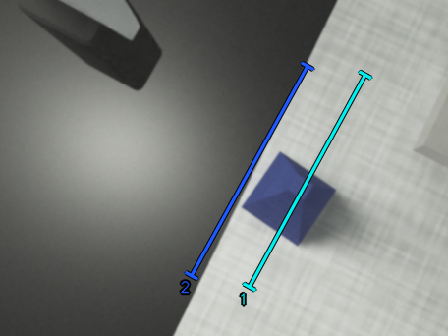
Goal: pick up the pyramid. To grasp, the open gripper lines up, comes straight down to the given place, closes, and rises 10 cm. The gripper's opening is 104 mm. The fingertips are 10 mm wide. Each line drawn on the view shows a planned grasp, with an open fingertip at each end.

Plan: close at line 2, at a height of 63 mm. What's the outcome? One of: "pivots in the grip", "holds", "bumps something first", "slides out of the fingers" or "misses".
misses
